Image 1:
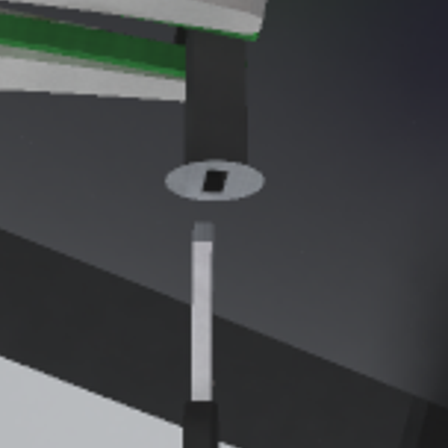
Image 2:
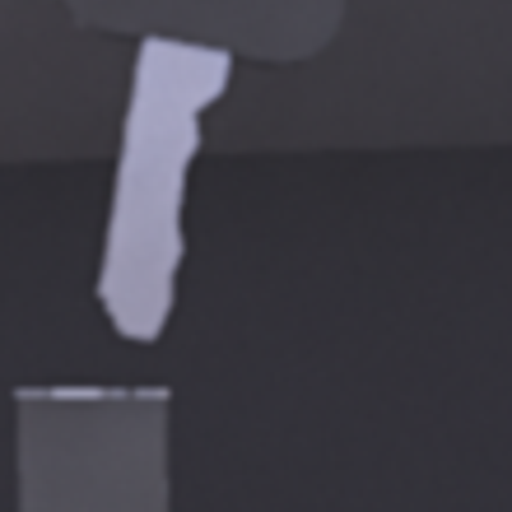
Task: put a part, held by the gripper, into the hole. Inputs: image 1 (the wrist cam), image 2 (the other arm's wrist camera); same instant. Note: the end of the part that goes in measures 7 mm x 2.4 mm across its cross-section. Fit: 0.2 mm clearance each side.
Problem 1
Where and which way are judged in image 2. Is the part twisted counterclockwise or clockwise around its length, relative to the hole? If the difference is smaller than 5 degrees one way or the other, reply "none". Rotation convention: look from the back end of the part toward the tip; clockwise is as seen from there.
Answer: counterclockwise

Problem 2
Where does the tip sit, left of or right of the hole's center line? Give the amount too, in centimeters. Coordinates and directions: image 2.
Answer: 0.38 cm right

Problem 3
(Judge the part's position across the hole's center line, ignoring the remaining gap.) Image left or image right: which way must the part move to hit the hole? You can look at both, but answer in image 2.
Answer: Image left

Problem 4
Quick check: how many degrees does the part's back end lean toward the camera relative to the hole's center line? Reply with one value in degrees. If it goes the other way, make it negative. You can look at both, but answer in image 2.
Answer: 0

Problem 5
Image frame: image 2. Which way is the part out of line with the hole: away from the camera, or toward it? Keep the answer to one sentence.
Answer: It is out of line toward the camera.

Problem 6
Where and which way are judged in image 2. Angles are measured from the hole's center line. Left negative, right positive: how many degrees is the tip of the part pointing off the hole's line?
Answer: -11°

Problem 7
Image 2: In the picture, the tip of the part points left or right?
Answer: left

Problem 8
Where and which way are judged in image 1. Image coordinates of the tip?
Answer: (203, 223)

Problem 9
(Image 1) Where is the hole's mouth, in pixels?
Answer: (214, 181)

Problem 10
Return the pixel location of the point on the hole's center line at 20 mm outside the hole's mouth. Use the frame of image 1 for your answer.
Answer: (215, 327)

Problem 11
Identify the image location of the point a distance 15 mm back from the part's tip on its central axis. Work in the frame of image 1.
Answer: (202, 335)

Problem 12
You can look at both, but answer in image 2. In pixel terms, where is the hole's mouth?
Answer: (92, 393)

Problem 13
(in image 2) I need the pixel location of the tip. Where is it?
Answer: (138, 336)

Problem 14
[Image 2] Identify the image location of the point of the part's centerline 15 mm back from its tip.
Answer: (168, 153)

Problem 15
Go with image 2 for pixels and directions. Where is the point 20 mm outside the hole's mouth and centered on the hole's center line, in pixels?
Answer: (86, 148)

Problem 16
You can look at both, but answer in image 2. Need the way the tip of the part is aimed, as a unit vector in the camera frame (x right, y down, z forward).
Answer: [-0.16, 0.99, 0.01]

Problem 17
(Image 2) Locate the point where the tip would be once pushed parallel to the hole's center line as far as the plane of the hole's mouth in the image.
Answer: (139, 392)

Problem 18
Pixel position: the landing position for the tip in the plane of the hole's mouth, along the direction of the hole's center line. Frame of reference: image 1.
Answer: (203, 192)

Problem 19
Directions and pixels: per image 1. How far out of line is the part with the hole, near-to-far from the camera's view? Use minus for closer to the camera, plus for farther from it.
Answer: +3.7 mm

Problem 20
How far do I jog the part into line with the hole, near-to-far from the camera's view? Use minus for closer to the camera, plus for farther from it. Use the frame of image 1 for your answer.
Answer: -3.7 mm
